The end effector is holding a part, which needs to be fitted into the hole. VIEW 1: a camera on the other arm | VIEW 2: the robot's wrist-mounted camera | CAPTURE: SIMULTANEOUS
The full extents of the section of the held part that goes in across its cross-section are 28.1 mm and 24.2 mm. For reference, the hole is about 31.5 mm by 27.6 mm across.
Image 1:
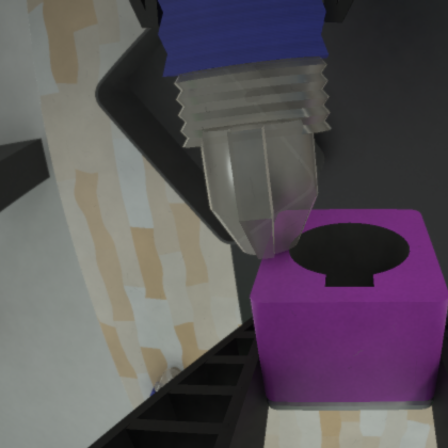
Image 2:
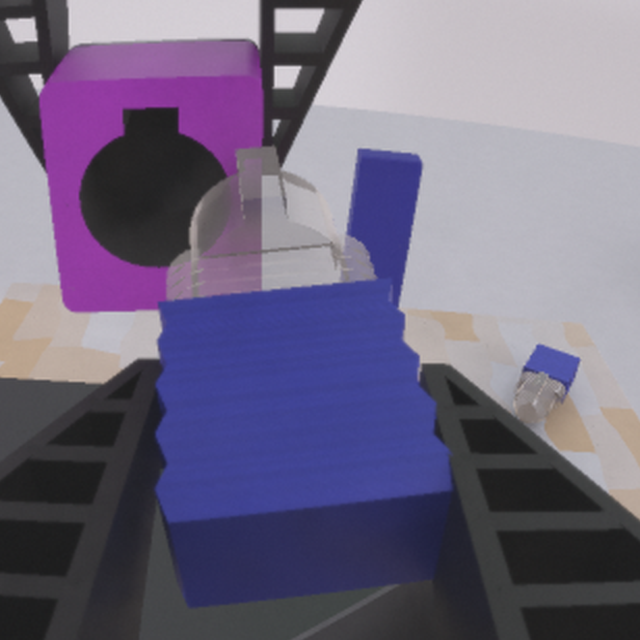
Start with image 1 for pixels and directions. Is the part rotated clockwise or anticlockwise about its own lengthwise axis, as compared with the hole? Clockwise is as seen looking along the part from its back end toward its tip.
anticlockwise
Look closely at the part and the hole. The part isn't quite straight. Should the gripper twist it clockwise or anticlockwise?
clockwise
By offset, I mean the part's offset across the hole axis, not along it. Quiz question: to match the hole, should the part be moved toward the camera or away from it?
Toward it
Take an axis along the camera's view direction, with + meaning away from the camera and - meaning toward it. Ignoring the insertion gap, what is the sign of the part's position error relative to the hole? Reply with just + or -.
+
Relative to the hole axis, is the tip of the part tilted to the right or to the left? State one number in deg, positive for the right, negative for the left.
2
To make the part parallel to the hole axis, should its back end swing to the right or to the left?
right
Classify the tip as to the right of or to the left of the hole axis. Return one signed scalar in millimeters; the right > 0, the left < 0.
-18.2
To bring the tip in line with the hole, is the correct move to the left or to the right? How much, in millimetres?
18.2 mm right
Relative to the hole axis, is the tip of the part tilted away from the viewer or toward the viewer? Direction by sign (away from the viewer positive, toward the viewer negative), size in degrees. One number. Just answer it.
-5
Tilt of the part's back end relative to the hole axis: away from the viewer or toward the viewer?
away
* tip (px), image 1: [269, 244]
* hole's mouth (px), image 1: [349, 246]
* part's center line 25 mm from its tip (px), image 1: [256, 136]
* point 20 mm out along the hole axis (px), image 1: [349, 162]
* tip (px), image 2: [257, 201]
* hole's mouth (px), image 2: [155, 200]
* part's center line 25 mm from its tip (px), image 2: [269, 277]
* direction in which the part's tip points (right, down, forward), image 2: [-0.12, -0.65, 0.75]
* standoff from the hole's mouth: 0.8 mm
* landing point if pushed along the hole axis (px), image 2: [257, 199]
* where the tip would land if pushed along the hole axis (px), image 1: [270, 247]
